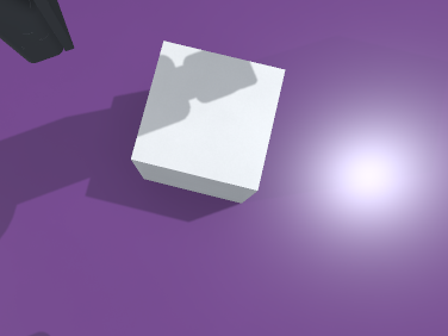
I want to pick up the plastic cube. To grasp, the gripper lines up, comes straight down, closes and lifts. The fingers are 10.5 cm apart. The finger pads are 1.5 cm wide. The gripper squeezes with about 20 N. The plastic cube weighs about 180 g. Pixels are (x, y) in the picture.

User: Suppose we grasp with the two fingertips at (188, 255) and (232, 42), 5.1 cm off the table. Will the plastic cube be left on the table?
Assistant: No
